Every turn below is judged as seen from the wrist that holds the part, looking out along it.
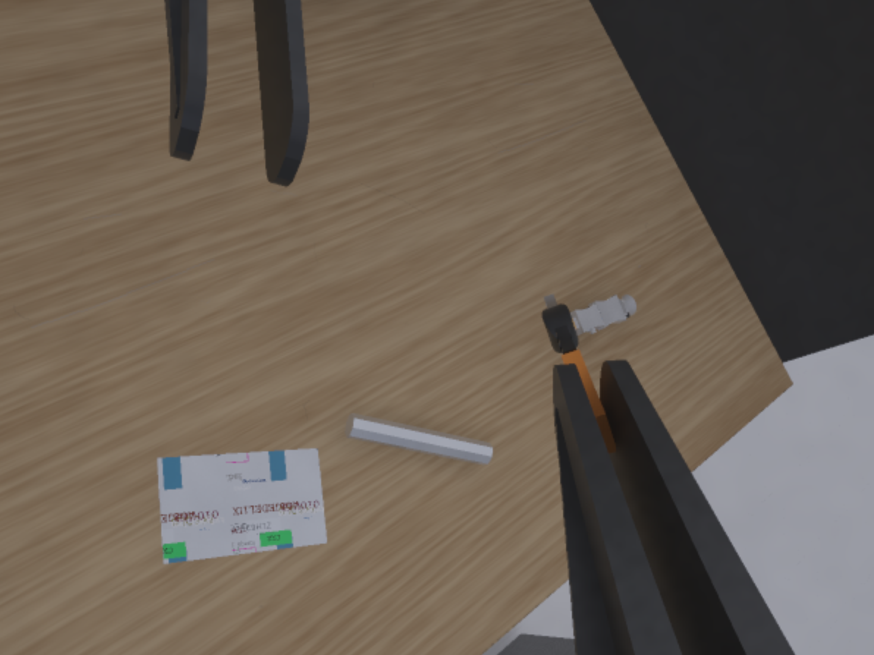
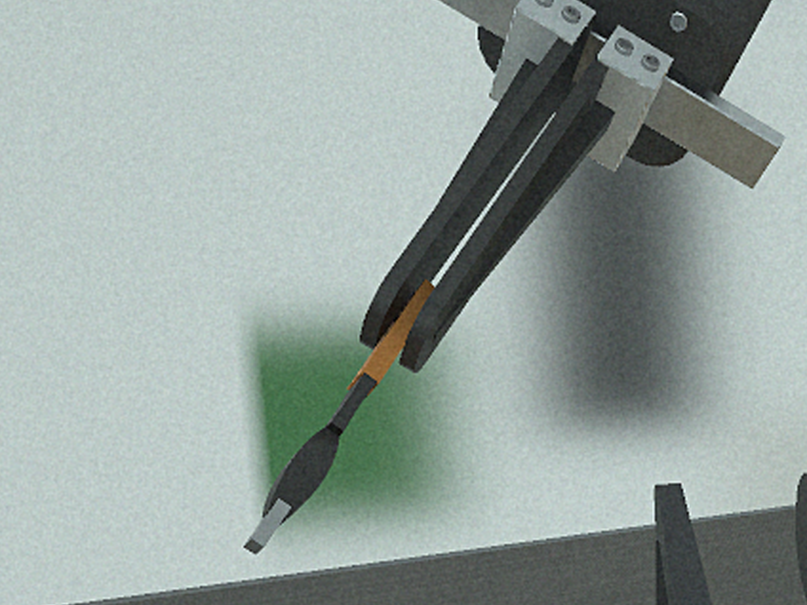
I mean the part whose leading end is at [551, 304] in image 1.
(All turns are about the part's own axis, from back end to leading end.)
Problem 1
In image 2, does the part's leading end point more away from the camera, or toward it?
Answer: Toward
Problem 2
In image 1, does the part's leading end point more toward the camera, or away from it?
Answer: Away
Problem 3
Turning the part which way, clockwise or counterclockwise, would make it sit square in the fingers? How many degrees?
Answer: Clockwise, 15 degrees
